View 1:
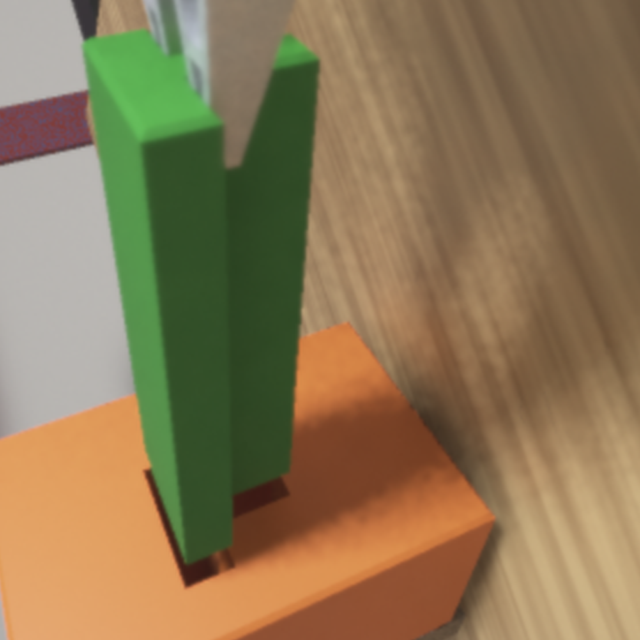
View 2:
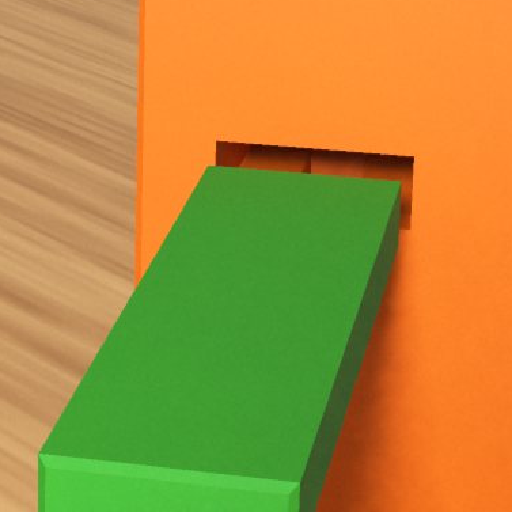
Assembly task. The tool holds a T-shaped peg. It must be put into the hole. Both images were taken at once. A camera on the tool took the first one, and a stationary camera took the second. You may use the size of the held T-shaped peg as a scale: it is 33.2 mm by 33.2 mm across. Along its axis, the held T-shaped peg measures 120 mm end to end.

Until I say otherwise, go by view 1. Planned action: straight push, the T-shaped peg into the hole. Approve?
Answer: Yes. It's lined up and straight, so push it straight in.
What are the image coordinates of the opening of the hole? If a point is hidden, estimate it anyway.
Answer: (223, 501)
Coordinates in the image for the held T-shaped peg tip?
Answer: (224, 482)
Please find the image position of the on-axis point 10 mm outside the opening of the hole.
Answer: (223, 480)
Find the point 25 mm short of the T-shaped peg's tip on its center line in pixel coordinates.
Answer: (222, 425)
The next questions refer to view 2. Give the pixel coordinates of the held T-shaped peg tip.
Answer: (301, 261)
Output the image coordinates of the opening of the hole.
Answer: (310, 241)
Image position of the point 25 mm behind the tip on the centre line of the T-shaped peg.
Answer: (279, 315)
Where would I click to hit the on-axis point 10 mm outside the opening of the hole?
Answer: (302, 261)
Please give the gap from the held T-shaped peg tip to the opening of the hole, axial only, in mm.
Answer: 9.3
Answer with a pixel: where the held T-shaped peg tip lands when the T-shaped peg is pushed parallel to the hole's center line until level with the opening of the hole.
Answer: (309, 243)
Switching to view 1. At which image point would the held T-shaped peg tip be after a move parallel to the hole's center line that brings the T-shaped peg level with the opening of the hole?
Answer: (225, 501)
